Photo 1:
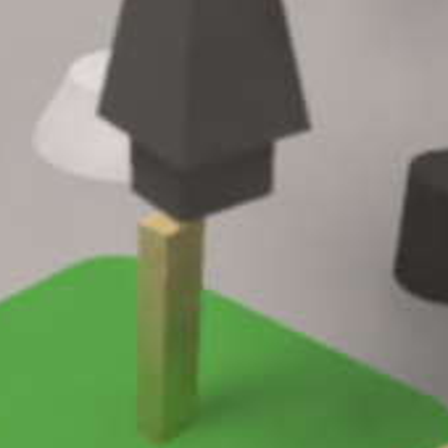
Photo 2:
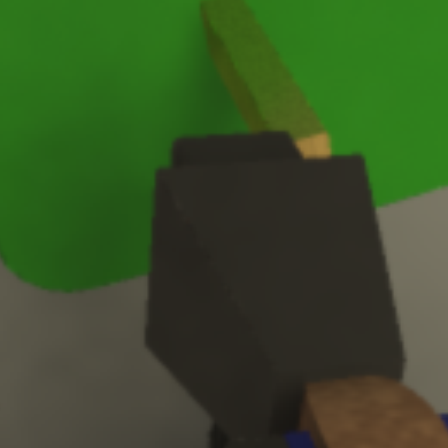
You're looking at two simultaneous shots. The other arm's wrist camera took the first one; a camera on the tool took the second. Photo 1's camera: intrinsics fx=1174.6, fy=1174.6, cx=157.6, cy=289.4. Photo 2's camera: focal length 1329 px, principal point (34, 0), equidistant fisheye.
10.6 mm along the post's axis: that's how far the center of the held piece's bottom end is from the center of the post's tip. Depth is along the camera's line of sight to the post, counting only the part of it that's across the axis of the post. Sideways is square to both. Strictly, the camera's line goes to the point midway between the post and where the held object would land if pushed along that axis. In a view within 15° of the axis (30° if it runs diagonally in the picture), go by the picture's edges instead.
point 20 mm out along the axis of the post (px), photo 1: (176, 87)
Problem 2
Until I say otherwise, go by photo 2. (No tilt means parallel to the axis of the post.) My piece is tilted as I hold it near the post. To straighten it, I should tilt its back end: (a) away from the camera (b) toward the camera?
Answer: a
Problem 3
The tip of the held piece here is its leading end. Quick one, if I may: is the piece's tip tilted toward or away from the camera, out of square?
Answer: Away
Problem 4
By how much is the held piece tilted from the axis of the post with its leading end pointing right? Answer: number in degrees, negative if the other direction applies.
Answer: -1.4
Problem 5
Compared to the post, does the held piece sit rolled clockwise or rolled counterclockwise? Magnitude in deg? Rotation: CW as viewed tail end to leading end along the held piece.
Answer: clockwise, 14.2°
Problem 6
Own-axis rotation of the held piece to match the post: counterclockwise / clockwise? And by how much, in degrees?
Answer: counterclockwise, 14.2°
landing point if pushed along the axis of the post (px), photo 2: (201, 145)
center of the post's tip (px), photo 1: (172, 218)
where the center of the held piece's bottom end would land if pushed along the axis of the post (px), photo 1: (198, 263)
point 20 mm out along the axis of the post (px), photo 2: (368, 277)
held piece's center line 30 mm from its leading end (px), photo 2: (318, 386)
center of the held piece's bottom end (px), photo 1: (201, 192)
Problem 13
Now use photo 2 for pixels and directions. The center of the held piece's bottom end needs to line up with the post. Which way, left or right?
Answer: right
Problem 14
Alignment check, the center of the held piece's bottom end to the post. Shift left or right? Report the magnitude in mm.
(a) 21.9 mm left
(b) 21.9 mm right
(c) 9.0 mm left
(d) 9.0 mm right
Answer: d
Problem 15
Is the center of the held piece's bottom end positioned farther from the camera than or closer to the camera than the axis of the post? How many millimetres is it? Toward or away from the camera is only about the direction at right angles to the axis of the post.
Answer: closer, 9.5 mm
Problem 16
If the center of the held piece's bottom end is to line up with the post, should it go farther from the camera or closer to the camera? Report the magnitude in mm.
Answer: farther, 9.5 mm
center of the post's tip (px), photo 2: (308, 171)
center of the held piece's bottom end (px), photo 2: (225, 199)
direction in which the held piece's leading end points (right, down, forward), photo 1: [0.01, 0.84, 0.54]
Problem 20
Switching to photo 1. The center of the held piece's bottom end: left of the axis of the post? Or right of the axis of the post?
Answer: right
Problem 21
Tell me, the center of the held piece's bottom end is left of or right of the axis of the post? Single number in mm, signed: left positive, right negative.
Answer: -3.8
